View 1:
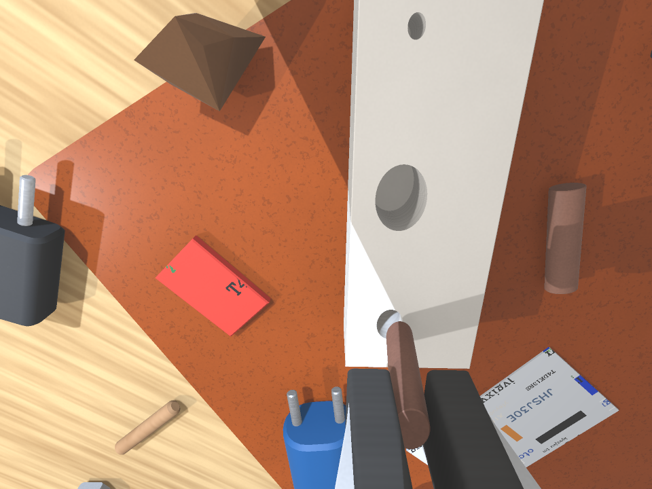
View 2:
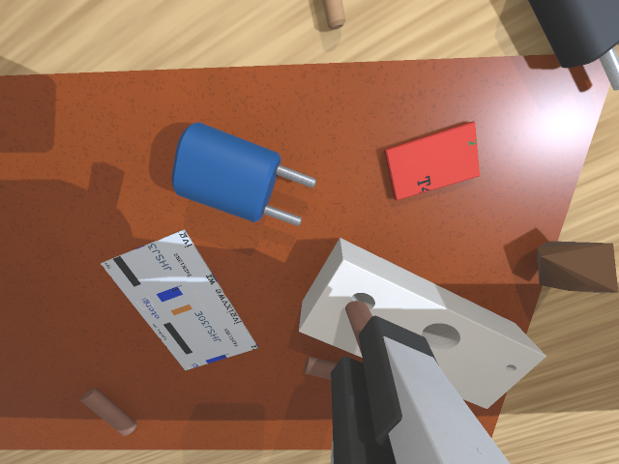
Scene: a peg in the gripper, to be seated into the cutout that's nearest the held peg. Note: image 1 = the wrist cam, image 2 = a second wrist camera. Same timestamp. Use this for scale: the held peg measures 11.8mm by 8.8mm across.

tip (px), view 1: [399, 336]
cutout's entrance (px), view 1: [389, 324]
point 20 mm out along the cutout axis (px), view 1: [399, 364]
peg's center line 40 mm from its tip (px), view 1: [410, 425]
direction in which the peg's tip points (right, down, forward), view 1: [0.12, -0.30, 0.95]
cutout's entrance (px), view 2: [363, 301]
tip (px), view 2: [357, 309]
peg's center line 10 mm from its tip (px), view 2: [362, 322]
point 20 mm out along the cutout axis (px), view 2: [369, 330]
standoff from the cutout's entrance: 4 mm
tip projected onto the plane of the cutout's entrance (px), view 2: [356, 304]
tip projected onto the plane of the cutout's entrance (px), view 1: [397, 329]

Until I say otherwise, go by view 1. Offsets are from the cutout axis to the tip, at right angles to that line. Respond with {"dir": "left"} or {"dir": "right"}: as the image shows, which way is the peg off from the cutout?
{"dir": "right"}

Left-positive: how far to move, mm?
2 mm

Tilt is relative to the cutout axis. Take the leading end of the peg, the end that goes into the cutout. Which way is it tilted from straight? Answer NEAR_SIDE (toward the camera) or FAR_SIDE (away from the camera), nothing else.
FAR_SIDE

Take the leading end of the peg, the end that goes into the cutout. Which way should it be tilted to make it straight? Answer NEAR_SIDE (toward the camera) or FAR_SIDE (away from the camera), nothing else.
NEAR_SIDE

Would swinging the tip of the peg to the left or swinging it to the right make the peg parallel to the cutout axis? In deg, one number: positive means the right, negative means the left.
-4

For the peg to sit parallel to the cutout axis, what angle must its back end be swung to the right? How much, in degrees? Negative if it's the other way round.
4

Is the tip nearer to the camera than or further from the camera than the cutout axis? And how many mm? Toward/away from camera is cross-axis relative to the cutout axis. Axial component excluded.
further, 3 mm

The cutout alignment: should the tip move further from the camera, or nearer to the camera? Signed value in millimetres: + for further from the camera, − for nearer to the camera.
-3

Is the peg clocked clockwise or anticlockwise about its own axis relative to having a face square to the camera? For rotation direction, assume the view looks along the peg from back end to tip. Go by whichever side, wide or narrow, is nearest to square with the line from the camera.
clockwise
